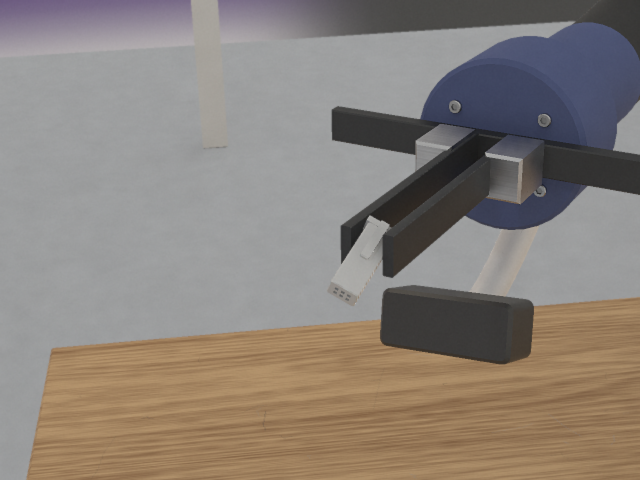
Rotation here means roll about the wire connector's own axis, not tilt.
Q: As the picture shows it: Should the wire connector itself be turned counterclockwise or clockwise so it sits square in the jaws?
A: Counterclockwise
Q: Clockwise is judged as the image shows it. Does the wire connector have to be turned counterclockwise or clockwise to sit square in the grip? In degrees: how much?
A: 28 degrees counterclockwise
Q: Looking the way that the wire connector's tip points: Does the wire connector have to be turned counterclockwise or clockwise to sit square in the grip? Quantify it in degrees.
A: 28 degrees clockwise
